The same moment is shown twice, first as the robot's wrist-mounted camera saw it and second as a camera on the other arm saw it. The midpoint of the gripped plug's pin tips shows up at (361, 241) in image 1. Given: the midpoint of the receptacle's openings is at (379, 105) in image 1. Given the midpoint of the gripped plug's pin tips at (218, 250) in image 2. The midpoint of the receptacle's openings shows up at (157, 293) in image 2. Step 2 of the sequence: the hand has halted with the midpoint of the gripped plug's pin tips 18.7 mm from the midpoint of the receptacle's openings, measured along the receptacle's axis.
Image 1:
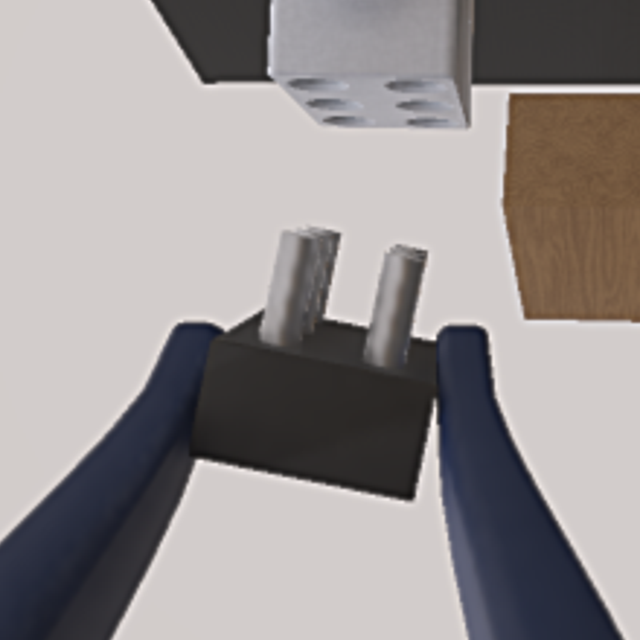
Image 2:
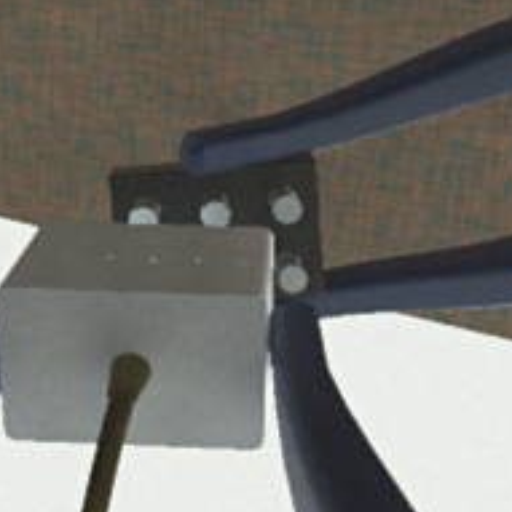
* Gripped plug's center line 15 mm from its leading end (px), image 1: (336, 359)
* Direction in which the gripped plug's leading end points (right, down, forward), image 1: [0.21, -0.98, -0.02]
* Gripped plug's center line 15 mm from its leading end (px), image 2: (217, 233)
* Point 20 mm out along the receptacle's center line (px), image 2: (173, 243)
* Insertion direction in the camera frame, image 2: [-0.06, 0.36, -0.93]
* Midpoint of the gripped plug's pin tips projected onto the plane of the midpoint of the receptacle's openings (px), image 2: (208, 298)
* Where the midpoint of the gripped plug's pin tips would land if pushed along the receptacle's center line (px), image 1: (367, 93)

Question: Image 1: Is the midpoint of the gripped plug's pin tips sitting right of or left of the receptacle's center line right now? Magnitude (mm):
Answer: 2 mm left

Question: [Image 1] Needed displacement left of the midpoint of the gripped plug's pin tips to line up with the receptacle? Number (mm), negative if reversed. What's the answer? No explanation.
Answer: -2

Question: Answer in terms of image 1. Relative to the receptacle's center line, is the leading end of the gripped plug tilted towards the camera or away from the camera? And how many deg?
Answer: 7.0° towards

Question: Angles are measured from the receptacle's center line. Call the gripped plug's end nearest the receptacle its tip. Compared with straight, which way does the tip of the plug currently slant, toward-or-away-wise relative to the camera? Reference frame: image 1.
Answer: Toward the camera

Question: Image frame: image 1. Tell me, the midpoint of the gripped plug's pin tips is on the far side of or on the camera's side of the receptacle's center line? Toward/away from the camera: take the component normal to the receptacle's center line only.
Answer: Camera's side

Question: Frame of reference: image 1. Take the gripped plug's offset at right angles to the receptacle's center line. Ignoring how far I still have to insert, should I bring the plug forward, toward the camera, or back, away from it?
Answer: I should bring it back.

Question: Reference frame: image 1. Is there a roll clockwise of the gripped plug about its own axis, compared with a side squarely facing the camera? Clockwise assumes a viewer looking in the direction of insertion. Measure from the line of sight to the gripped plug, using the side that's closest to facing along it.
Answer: No

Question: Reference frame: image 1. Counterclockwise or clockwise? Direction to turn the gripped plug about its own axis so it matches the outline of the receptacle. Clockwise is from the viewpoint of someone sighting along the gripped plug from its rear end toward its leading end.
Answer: Counterclockwise

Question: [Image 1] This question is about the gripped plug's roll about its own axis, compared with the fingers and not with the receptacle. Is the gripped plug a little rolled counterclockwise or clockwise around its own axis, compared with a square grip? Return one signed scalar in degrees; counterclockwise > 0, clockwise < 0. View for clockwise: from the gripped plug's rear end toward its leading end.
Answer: 1.1

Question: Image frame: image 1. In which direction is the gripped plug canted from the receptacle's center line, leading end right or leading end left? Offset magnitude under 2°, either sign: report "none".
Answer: Right
